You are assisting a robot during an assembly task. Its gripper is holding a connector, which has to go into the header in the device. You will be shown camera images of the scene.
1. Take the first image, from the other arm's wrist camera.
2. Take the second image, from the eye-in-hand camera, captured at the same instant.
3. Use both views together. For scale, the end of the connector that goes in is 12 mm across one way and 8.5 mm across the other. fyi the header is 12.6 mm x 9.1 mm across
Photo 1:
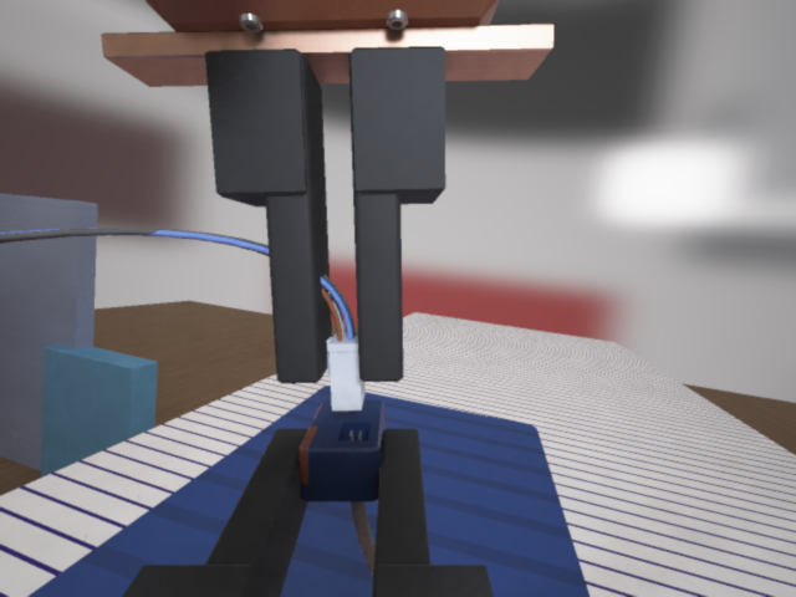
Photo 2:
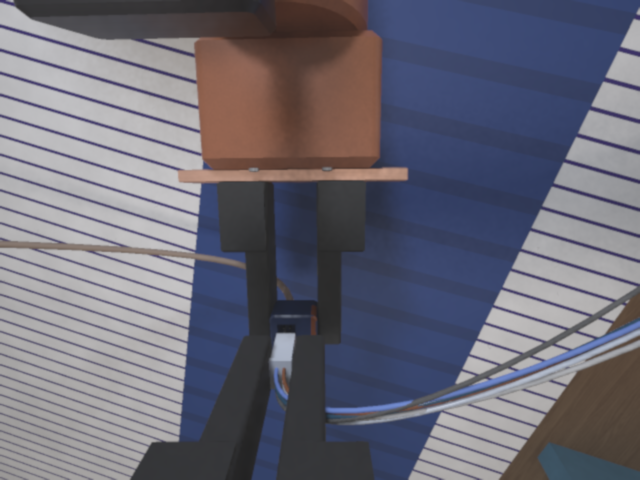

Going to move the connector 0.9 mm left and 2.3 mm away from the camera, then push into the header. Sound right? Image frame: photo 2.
Yes. It's already straight, so go ahead.

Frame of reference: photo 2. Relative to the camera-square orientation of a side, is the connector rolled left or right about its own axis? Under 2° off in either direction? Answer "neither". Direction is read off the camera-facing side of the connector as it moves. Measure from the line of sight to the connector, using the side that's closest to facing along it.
left

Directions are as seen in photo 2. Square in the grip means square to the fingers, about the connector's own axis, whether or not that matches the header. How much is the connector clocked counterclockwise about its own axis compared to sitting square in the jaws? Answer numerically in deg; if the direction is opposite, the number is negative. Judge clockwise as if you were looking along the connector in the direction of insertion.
0
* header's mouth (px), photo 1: (355, 430)
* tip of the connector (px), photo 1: (349, 402)
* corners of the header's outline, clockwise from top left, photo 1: (343, 421), (371, 421), (368, 440), (337, 440)
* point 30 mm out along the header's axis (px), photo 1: (353, 336)
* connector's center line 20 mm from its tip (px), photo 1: (347, 338)
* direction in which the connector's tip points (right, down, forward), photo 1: [0.02, 0.99, 0.13]
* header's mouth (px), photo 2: (286, 335)
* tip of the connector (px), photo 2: (286, 344)
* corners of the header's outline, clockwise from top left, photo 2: (276, 324), (295, 324), (296, 346), (278, 346)
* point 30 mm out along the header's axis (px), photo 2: (276, 379)
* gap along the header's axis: 10.1 mm
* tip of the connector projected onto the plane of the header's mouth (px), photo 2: (289, 331)
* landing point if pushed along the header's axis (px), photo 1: (349, 434)

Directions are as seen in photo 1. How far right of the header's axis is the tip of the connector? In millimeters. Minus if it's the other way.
-1.6

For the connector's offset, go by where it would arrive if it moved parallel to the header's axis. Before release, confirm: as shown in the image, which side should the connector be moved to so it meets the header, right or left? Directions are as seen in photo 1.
Right
